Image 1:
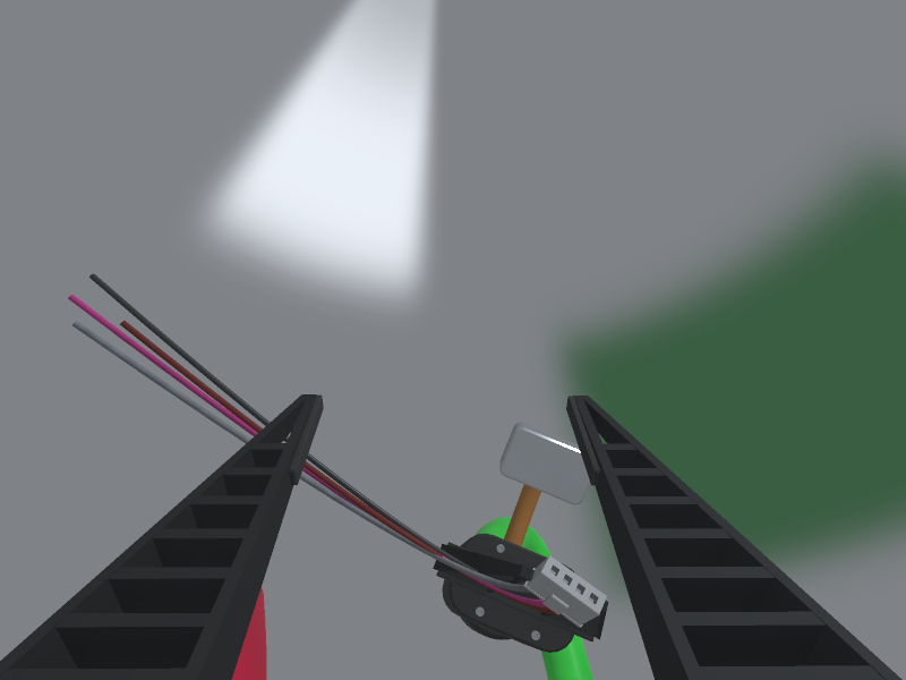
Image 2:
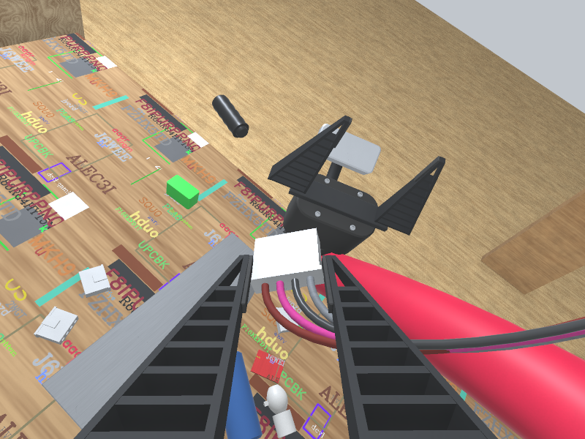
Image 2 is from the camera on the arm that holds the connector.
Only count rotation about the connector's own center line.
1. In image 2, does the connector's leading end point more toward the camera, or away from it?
away
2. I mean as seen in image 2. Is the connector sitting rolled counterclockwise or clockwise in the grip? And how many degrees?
counterclockwise, 14.1 deg
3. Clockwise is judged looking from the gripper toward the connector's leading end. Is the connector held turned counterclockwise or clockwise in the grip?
counterclockwise
